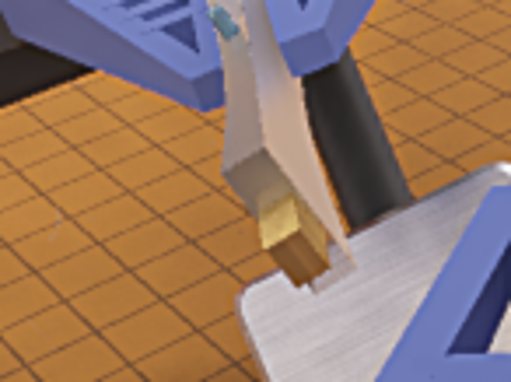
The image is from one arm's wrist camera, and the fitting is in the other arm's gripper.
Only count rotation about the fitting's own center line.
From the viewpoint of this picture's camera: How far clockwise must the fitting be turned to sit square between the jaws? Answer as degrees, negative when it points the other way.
12

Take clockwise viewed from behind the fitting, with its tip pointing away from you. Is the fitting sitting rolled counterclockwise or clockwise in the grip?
clockwise
